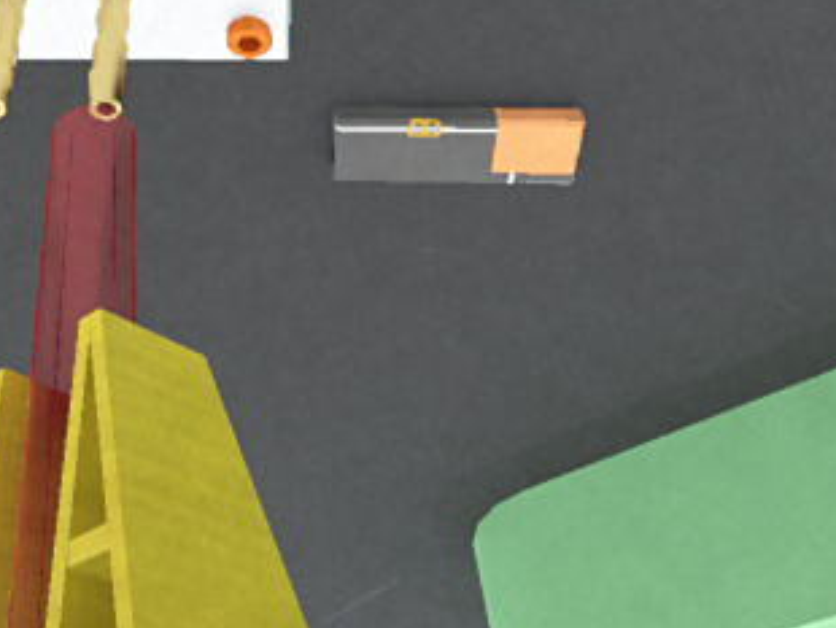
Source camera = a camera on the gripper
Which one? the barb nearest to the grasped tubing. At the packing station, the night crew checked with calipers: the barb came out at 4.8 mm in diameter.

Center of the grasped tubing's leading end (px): (93, 136)
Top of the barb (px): (105, 108)
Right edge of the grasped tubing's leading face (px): (135, 139)
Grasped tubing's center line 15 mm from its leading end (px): (89, 247)
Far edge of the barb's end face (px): (104, 119)
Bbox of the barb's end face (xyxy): [90, 98, 121, 119]
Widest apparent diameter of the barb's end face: 32 px
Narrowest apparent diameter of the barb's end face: 22 px
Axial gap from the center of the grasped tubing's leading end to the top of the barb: 3.8 mm
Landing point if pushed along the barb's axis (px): (96, 108)
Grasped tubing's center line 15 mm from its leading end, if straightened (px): (82, 259)

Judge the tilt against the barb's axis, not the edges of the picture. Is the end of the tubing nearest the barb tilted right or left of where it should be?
left

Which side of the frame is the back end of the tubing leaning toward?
Right

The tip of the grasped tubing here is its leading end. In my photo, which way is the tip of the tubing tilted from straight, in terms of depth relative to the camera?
Away from the camera

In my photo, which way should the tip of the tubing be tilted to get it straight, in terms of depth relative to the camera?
Toward the camera

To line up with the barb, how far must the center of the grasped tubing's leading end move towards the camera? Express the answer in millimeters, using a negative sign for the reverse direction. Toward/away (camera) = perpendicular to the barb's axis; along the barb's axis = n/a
0.1
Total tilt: 8°
